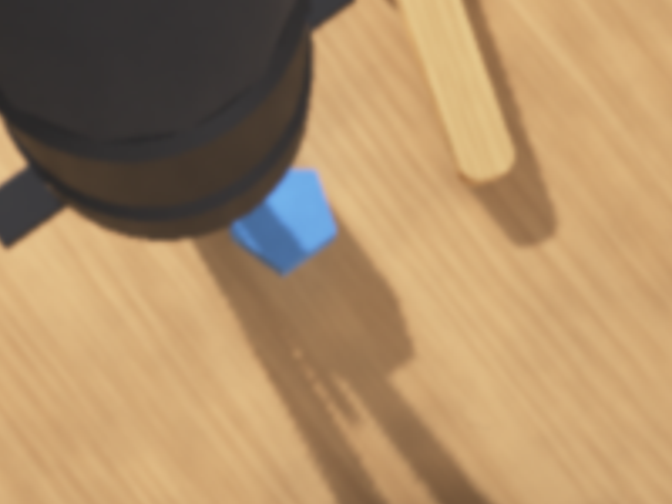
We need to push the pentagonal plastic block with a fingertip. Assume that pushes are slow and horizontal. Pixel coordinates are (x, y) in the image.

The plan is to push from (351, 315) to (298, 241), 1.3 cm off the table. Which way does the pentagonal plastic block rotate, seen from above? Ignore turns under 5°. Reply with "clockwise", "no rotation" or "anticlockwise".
no rotation
